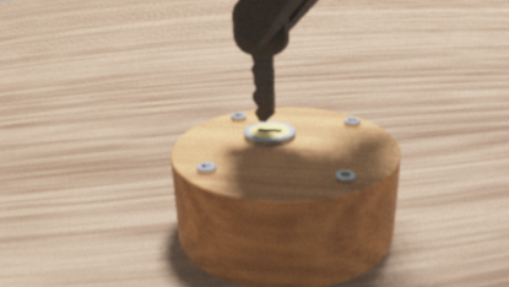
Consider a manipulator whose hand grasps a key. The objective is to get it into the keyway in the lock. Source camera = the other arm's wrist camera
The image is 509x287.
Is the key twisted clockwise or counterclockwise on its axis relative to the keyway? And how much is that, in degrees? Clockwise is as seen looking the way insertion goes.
clockwise, 18 degrees
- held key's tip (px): [263, 121]
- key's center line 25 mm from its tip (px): [261, 51]
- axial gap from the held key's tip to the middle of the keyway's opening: 3.6 mm
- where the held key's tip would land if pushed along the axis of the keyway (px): [263, 130]
